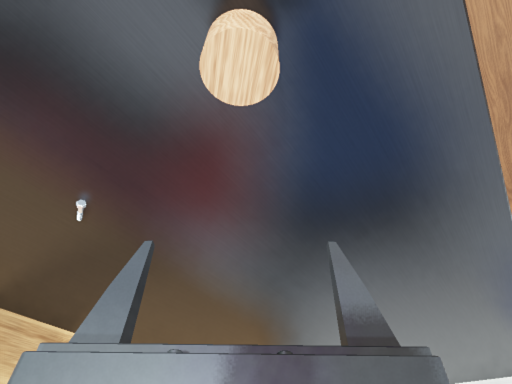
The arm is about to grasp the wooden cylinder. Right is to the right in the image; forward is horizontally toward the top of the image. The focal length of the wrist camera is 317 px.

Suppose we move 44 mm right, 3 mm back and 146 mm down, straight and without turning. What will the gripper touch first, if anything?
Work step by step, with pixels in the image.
Path of the gripper's tip: (240, 243) to (306, 88)
Height above the table: 174 mm to 28 mm
After 143 mm, a finger hits the wooden cylinder at (252, 96).
Answer: The wooden cylinder
